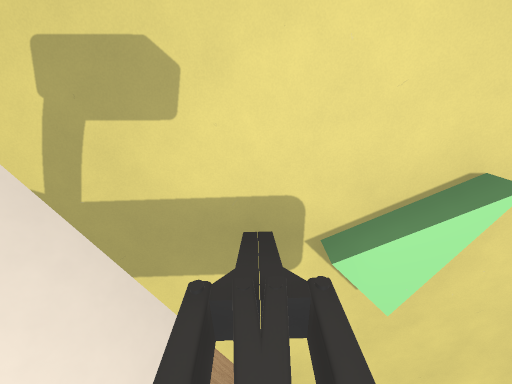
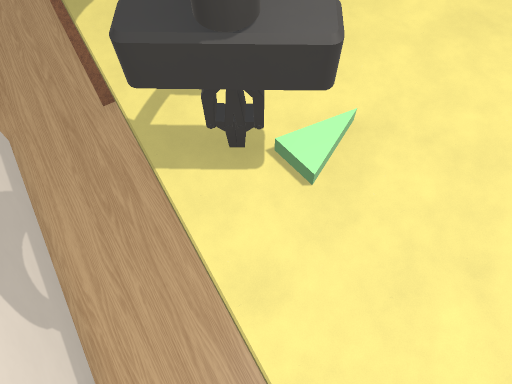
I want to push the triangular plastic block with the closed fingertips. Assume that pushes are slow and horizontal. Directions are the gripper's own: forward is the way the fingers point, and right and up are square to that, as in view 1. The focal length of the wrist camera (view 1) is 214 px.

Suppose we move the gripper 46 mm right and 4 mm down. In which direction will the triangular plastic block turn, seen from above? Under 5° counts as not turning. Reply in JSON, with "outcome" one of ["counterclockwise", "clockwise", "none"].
{"outcome": "none"}
